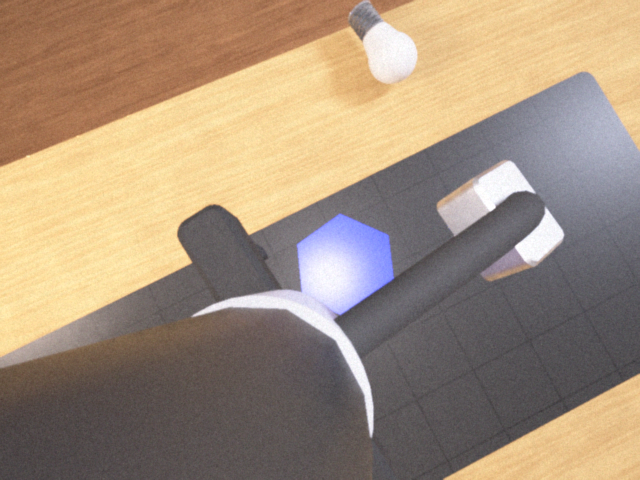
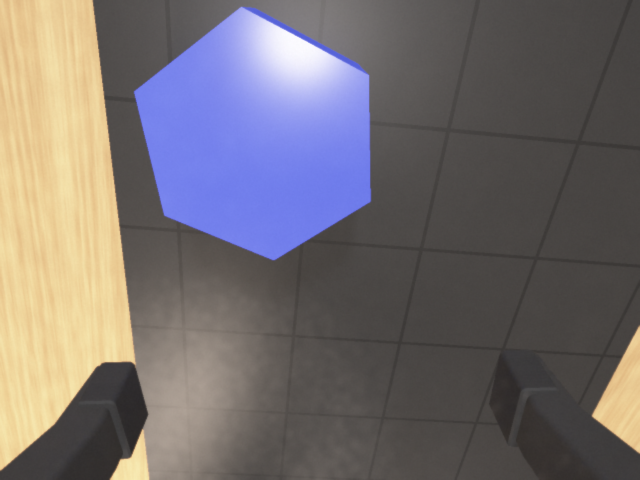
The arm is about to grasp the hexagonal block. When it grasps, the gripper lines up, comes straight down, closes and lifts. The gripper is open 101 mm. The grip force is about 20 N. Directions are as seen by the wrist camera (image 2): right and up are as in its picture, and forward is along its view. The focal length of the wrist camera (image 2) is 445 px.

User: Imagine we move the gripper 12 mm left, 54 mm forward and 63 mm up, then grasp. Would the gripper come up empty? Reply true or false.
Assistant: false

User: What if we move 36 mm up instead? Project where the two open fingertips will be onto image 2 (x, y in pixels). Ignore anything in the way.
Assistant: (142, 265) and (493, 255)

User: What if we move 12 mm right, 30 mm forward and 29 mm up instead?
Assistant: (209, 277) and (493, 270)

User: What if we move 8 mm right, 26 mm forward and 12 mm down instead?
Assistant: (196, 398) and (487, 389)

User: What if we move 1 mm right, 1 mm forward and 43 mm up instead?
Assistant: (148, 239) and (496, 230)

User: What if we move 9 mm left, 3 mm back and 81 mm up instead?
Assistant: (105, 103) and (464, 95)
